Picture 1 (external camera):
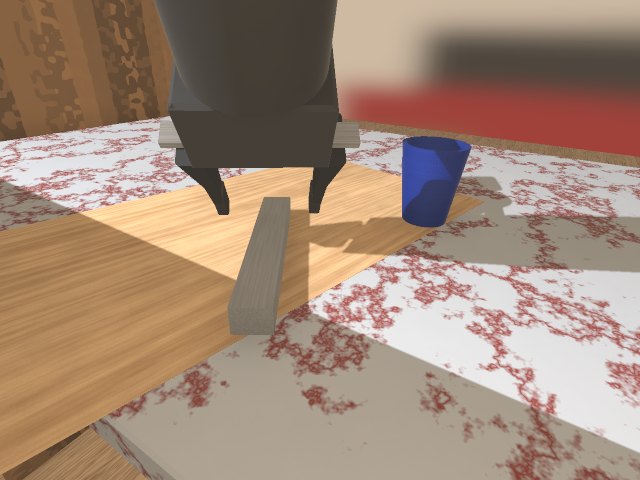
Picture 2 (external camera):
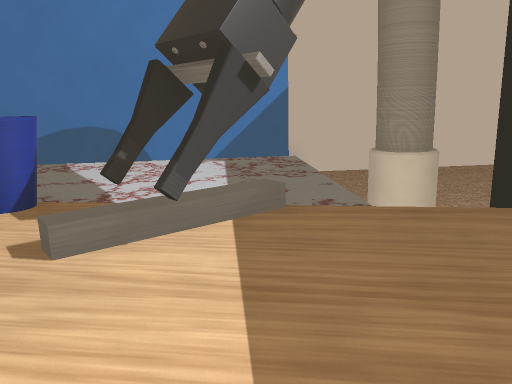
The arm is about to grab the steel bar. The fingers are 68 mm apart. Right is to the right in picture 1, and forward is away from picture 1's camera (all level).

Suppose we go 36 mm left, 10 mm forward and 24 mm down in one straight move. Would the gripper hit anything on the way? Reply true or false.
true
